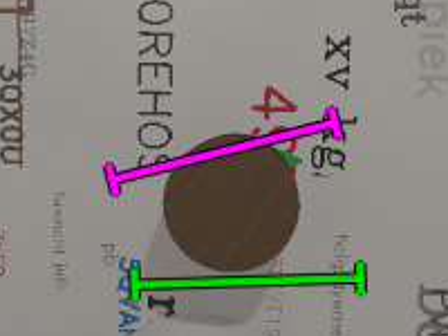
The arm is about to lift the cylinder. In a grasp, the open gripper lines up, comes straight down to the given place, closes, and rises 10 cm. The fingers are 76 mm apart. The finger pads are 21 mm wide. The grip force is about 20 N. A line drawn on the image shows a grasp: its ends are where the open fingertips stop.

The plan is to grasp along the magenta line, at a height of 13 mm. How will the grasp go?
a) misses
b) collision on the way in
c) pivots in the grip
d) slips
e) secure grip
e
